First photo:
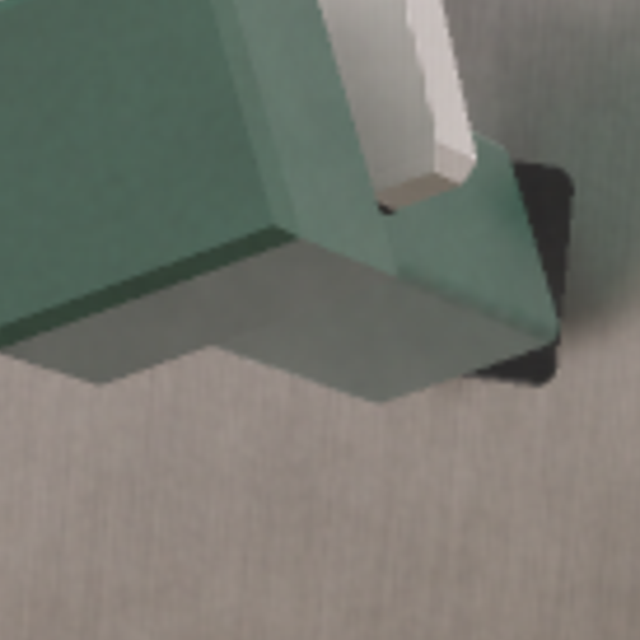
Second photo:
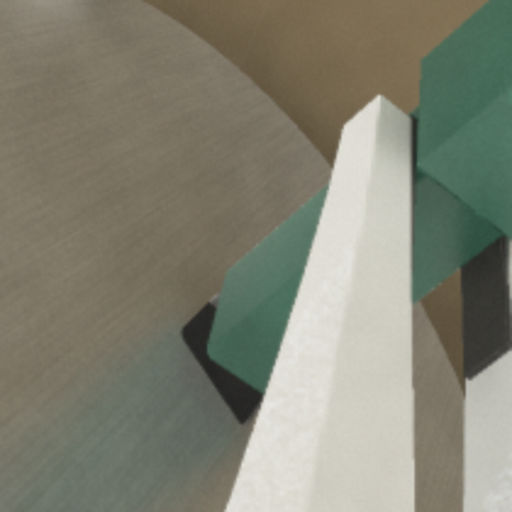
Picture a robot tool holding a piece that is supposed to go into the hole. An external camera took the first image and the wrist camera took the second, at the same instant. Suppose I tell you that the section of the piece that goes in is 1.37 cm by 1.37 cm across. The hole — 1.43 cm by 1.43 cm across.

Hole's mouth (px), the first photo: [460, 265]
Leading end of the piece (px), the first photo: [434, 273]
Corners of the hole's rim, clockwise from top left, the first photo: [366, 142], [575, 168], [555, 390], [347, 361]
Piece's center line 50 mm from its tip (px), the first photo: [151, 155]
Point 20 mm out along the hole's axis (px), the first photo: [347, 293]
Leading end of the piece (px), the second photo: [256, 335]
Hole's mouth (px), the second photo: [231, 355]
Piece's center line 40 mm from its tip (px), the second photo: [467, 160]
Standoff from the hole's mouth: 4.3 mm
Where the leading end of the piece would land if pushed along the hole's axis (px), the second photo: [232, 356]
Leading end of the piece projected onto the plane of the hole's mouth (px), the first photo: [458, 267]

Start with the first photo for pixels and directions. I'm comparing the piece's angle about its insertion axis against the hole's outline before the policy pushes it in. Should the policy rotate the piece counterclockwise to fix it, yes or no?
No.

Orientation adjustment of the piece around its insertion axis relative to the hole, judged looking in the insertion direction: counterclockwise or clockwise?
clockwise

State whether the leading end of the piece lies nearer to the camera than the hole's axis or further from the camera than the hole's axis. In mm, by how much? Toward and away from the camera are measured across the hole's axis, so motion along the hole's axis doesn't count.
Further, 0.2 mm

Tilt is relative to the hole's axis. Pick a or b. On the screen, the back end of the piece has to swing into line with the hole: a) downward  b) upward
a

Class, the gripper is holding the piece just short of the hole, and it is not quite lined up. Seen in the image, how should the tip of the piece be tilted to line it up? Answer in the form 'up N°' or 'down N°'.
up 12°

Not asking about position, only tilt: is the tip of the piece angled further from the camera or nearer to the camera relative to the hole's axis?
Further

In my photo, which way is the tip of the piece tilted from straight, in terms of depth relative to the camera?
Away from the camera

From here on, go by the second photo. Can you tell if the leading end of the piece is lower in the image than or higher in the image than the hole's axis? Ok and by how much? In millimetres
Lower, 0.1 mm

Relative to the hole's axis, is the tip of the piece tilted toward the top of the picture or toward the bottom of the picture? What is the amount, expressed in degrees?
Up, 1°
